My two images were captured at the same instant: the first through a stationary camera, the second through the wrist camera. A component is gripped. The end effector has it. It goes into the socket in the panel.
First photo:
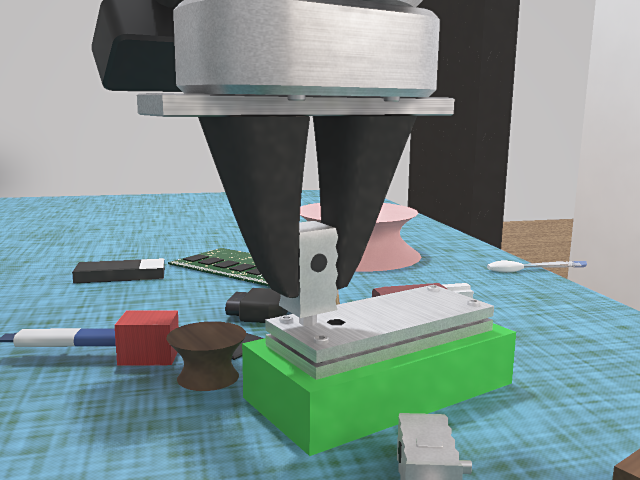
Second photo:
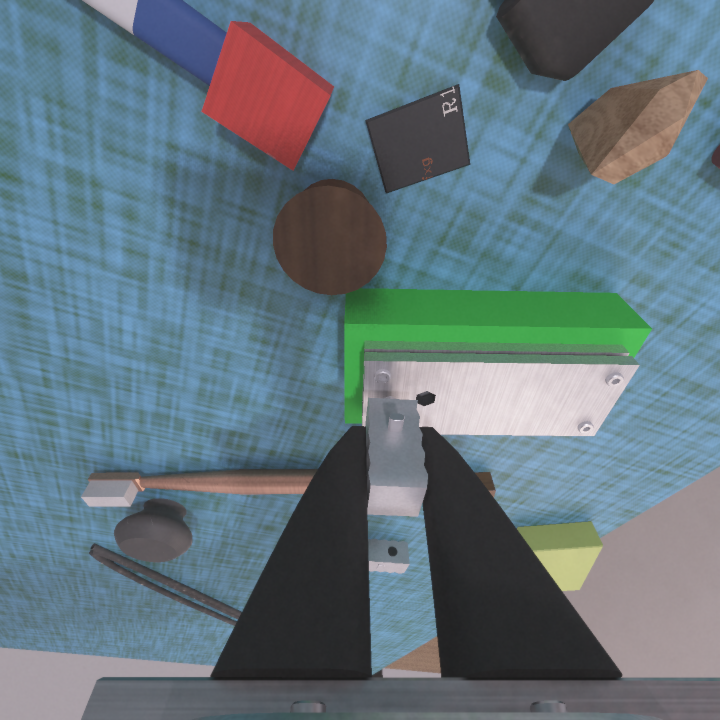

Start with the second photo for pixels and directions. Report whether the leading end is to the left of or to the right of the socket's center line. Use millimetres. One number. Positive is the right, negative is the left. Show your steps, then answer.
Leading end at (389, 402), socket at (425, 398)
Gap along the axis ≈ 1.9 mm
Pushed straight in, it lands at (389, 397)
Its miss has a component of 36.0 px to the left
Scale that way ≈ 3.12 px/mm
Offset = 36.0 / 3.12 = 11.5 mm
So: -11.5
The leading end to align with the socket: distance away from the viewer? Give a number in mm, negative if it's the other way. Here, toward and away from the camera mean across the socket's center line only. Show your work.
The second photo: leading end at (389, 402), socket at (425, 398)
The first photo: leading end at (307, 323), socket at (336, 322)
Let g be the gap along the axis, d the offset away from the second photo's camera, and s the offset to the right in the second photo
s ≈ -11.5 mm
In the second photo it looks -0.8 mm out along the axis: 0.73 g + 0.68 d + 0.04 s = -0.8
In the first photo it looks -0.5 mm out along the axis: 0.94 g - 0.24 d + 0.25 s = -0.5
Solving: g = 1.9 mm, d = -2.5 mm
So: 2.5
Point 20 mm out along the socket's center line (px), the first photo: (336, 268)
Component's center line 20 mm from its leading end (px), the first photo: (307, 267)
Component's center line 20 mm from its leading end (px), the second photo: (392, 454)
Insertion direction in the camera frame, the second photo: [0.00, -0.65, 0.76]
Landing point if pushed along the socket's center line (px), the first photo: (307, 328)
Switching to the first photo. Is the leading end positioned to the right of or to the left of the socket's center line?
Left
